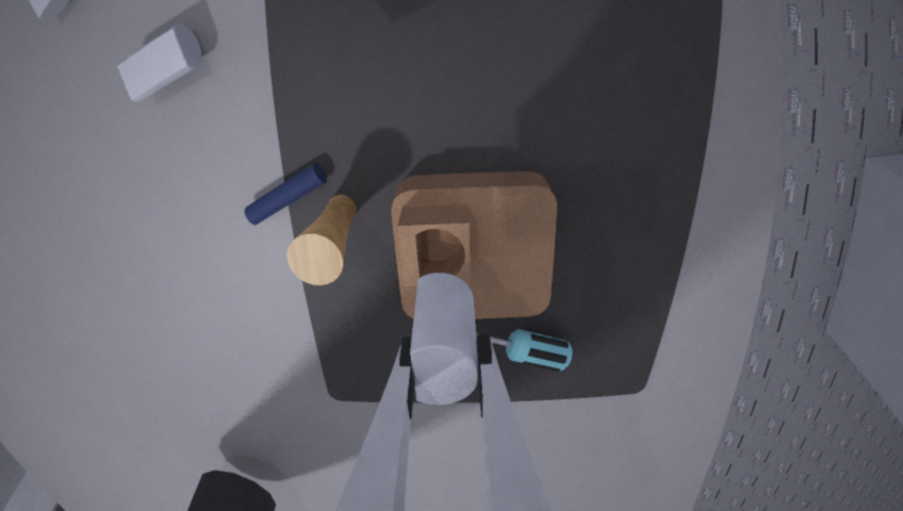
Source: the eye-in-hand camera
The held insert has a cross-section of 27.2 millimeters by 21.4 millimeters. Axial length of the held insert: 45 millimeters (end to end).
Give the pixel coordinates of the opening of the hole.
[435, 255]
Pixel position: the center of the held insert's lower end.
[439, 300]
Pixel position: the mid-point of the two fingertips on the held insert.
[446, 344]
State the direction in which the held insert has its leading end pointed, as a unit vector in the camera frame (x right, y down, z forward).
[0.00, -0.48, 0.88]
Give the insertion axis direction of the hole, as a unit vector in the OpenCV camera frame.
[0.00, -0.48, 0.88]
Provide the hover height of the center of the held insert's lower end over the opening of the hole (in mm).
42
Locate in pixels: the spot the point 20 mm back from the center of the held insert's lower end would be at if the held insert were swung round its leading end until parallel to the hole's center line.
[438, 331]
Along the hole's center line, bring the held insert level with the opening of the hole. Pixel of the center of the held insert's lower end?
[441, 251]
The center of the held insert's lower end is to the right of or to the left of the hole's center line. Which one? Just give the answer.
right
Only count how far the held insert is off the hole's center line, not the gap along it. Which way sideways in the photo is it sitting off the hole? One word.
right
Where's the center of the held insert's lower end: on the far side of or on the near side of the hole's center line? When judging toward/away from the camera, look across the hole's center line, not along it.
near side
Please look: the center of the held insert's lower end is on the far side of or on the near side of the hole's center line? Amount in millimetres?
3 mm to the near side
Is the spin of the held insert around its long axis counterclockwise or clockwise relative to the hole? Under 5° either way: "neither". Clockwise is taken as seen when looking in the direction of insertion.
neither
